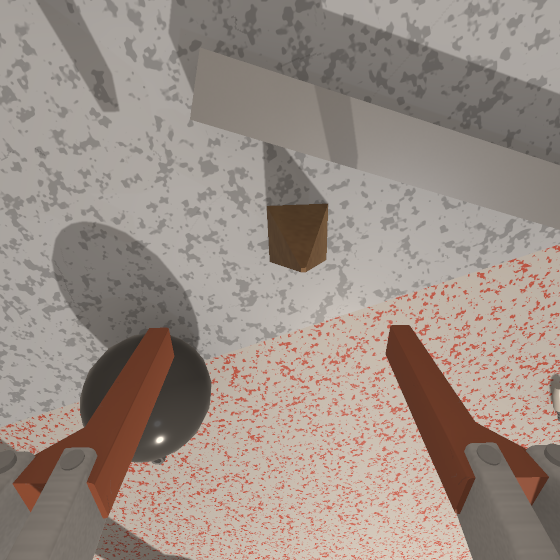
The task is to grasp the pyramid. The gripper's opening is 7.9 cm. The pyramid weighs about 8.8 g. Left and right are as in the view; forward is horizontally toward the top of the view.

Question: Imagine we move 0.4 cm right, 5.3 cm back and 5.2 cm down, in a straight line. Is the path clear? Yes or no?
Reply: No

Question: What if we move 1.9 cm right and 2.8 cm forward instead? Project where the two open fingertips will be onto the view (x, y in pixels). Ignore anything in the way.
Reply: (218, 273) and (460, 271)

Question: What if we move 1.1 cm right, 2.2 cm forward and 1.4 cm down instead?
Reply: (202, 272) and (415, 270)
